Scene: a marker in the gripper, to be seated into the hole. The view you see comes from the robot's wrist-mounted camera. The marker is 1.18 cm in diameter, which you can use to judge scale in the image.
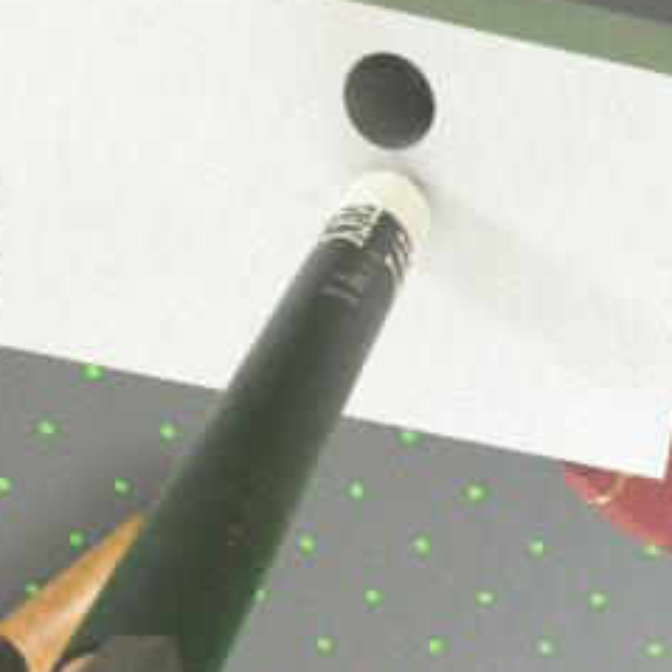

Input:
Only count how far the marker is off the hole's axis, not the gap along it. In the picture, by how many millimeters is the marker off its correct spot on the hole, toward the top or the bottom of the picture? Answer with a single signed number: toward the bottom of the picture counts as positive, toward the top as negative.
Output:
+14.0 mm
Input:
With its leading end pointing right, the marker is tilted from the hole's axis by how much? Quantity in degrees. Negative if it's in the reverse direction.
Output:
-0.7
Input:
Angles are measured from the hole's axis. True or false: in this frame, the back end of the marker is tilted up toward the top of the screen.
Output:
False
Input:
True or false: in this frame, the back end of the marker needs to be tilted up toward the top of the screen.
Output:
True
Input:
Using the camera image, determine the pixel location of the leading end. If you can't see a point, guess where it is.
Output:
x=388, y=211
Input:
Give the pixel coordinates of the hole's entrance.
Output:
x=389, y=101
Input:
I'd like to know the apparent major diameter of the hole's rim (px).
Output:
102 px
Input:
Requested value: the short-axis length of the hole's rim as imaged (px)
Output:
87 px
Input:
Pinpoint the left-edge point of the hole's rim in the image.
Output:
x=343, y=101
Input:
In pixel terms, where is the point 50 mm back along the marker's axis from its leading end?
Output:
x=308, y=358
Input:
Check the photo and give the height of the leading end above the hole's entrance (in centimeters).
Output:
0.21 cm
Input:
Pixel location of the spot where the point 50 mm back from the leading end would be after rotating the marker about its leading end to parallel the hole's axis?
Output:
x=296, y=323
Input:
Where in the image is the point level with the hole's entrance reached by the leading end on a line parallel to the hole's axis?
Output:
x=391, y=207
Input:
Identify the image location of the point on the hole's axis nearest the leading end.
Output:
x=386, y=104
